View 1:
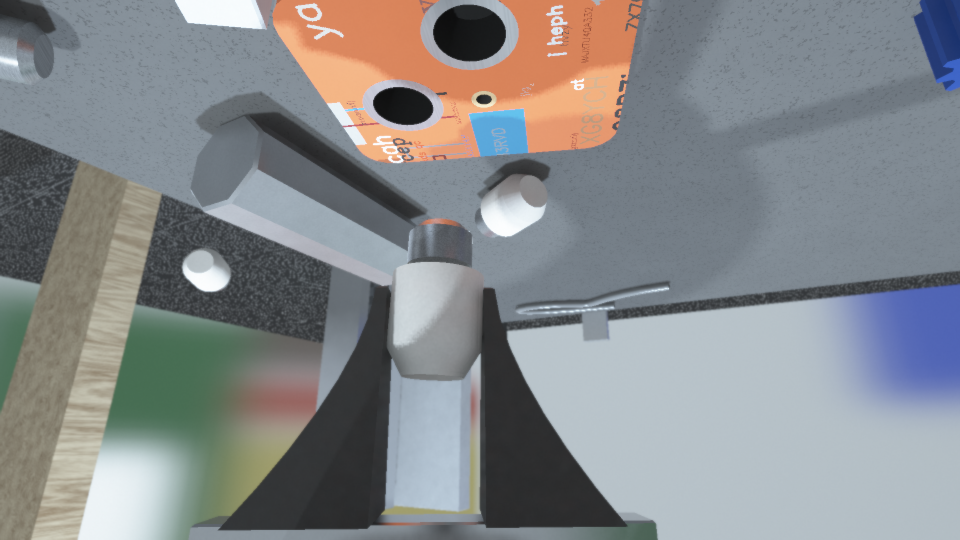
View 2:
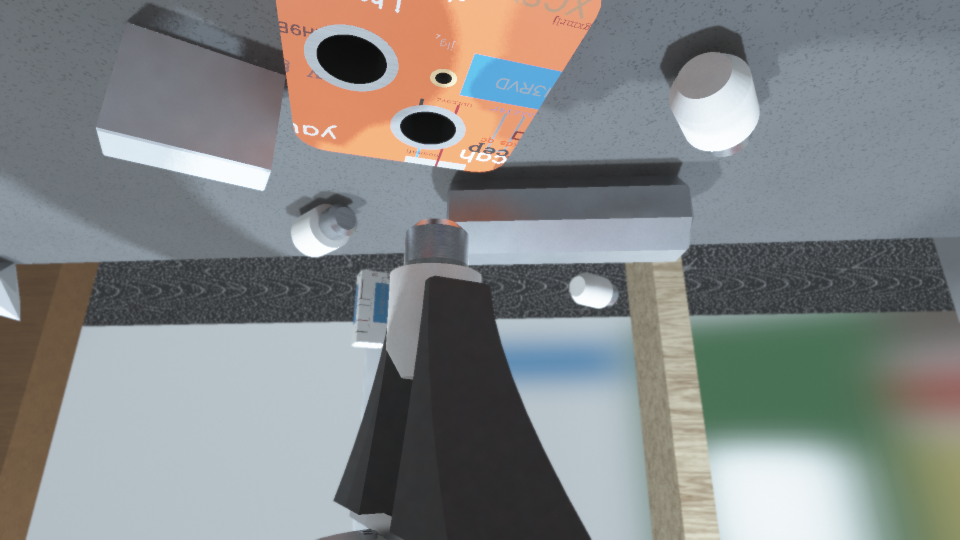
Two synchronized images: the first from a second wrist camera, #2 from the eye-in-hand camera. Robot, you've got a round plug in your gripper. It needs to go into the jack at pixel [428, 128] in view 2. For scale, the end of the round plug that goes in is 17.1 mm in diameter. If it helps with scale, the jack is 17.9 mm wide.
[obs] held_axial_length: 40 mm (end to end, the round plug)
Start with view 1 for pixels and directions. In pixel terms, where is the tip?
(441, 227)
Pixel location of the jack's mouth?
(403, 107)
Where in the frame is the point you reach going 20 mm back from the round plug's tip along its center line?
(437, 298)
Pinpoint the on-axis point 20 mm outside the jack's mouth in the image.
(399, 165)
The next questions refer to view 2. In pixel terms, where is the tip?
(437, 227)
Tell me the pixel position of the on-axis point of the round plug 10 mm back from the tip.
(436, 262)
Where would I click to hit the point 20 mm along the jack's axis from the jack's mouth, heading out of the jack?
(425, 184)
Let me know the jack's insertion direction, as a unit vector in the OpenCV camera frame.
[0.00, -0.95, 0.32]
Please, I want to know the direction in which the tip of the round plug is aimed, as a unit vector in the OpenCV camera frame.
[0.00, -0.96, 0.29]
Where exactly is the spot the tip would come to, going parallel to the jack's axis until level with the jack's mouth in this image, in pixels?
(441, 105)
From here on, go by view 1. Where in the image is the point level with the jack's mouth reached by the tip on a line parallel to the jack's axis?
(446, 106)
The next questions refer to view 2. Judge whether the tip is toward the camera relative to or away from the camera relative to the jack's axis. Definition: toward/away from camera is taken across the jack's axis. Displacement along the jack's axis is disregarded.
toward
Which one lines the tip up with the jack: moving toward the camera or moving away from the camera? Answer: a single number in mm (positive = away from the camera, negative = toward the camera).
12
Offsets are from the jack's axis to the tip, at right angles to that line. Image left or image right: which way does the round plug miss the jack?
Image right
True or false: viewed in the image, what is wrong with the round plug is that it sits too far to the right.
True
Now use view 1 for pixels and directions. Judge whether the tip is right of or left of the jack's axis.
right
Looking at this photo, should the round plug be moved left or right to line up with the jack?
It should be moved left.
